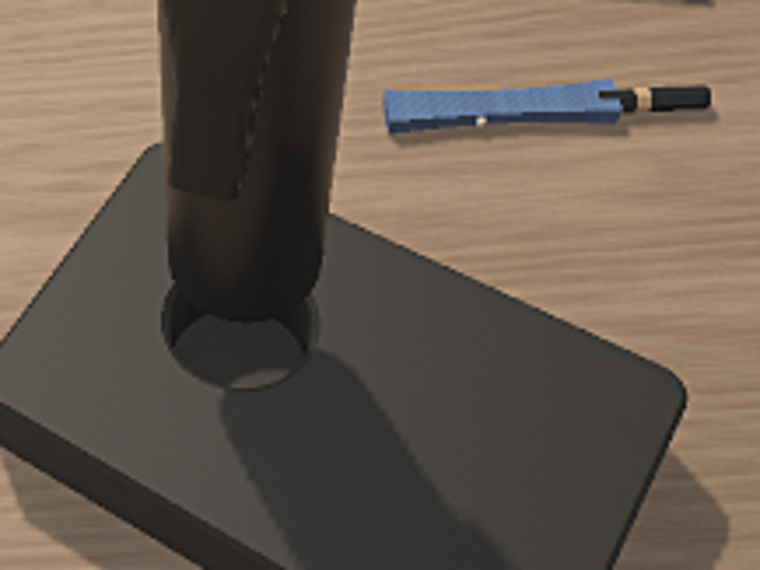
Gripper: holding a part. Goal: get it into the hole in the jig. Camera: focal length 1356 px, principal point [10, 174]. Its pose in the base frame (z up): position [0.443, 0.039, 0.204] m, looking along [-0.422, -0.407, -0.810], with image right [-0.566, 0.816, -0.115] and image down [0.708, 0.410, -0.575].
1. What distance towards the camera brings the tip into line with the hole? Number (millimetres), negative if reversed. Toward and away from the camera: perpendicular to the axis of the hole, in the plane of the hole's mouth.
0.0
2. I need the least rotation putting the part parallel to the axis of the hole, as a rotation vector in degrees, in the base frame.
[0, 0, 0]
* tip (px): [244, 256]
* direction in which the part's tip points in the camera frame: [0.12, 0.58, 0.81]
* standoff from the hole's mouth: 18.3 mm
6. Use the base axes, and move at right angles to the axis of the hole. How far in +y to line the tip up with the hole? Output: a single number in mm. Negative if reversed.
-0.2
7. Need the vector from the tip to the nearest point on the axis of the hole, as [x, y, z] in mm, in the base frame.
[0.1, -0.2, 0.0]
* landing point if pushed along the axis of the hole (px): [241, 320]
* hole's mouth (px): [240, 320]
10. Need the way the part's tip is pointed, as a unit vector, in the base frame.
[0.00, 0.00, -1.00]
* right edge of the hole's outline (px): [313, 324]
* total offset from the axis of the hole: 0.2 mm
